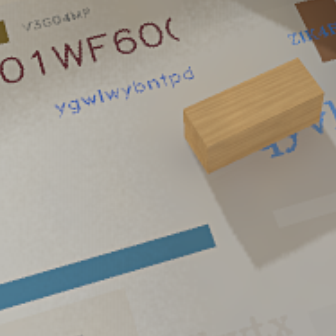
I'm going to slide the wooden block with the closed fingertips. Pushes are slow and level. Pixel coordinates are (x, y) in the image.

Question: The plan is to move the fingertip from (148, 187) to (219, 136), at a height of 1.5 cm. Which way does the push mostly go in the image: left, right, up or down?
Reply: right

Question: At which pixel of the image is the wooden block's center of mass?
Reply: (253, 115)

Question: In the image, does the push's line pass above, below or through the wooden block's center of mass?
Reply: Through it

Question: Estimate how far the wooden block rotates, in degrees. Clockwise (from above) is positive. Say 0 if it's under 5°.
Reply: 0
